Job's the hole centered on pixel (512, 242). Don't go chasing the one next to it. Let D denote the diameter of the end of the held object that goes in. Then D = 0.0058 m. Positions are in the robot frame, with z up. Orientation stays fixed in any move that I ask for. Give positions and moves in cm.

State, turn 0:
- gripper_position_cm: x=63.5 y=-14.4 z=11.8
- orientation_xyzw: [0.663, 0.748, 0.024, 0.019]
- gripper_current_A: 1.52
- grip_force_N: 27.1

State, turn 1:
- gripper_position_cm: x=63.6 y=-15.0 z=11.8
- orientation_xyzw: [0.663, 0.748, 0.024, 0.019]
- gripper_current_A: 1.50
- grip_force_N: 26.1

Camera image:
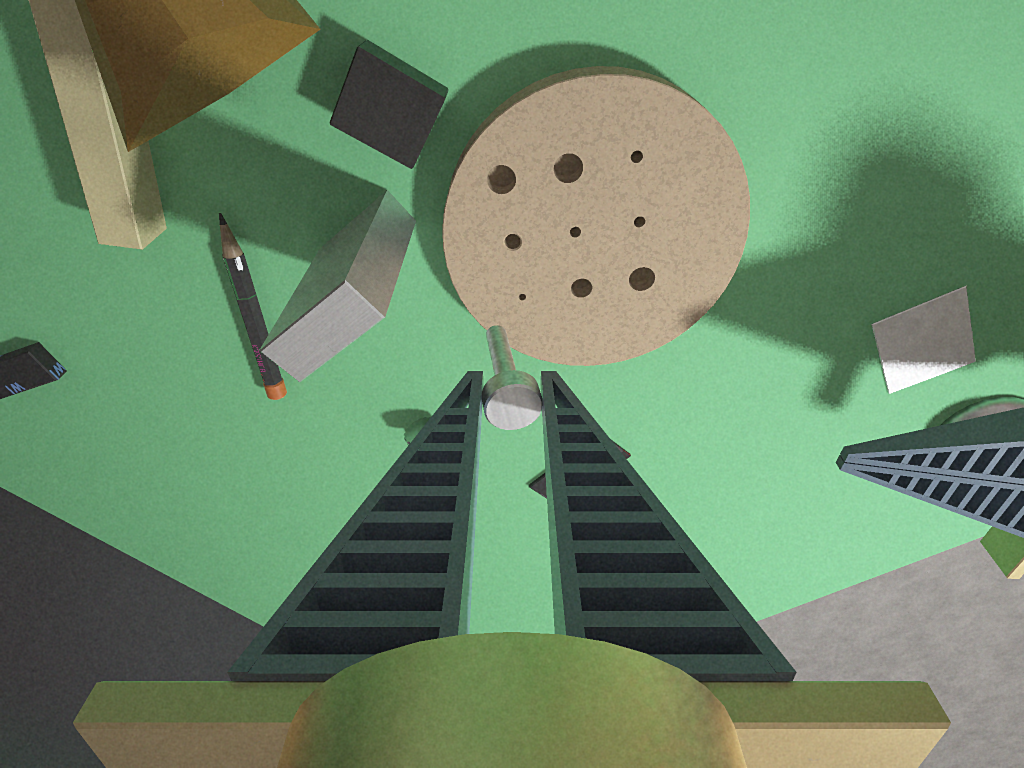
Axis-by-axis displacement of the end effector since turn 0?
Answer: x=0.1 y=-0.6 z=0.0
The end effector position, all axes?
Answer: x=63.6 y=-15.0 z=11.8
